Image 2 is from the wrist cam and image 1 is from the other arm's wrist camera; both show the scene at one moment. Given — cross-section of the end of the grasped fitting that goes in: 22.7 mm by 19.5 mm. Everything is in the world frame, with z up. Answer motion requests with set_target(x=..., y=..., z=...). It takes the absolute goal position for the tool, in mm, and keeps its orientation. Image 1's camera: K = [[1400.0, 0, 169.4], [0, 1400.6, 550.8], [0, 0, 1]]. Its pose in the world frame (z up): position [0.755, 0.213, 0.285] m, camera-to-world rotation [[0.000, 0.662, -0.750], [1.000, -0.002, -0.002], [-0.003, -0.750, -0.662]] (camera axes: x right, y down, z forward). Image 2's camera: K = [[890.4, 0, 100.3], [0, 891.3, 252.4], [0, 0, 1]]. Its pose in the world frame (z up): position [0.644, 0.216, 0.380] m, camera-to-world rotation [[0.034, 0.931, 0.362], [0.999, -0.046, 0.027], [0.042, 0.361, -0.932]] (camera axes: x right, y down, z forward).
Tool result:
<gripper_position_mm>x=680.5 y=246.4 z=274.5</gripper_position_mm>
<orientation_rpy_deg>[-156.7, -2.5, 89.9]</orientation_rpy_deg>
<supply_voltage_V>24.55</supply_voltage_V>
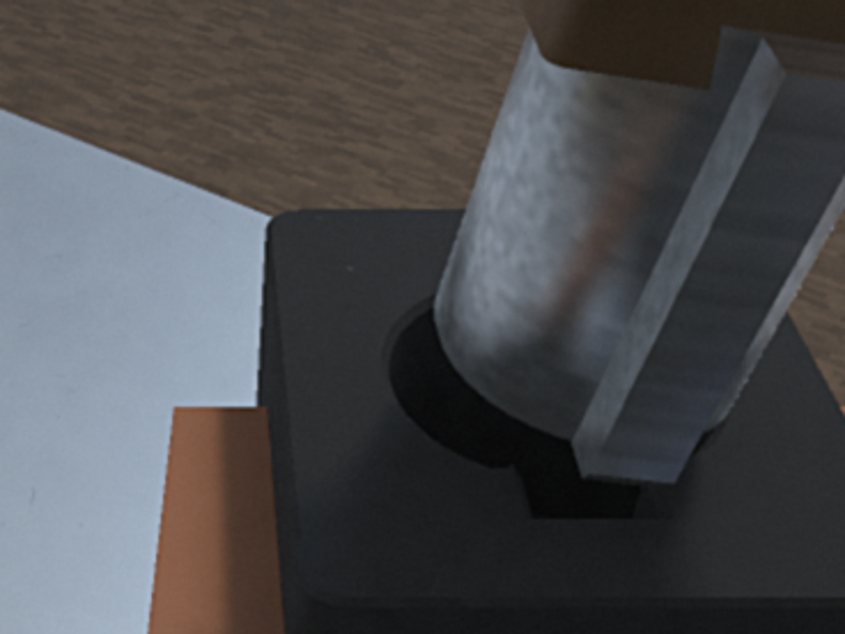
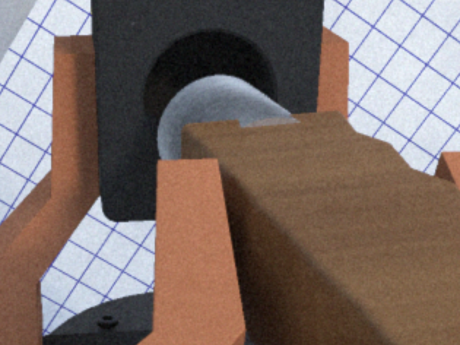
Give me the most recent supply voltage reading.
24.55 V
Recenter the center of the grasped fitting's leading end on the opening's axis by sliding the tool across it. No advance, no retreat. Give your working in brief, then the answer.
Now at x=680.5 y=246.4 z=274.5
Move by x=-4.4 y=0.1 z=0.2
x: 680.5 - 4.4 = 676.1
y: 246.4 + 0.1 = 246.5
z: 274.5 + 0.2 = 274.7
Answer: set_target(x=676.1, y=246.5, z=274.7)
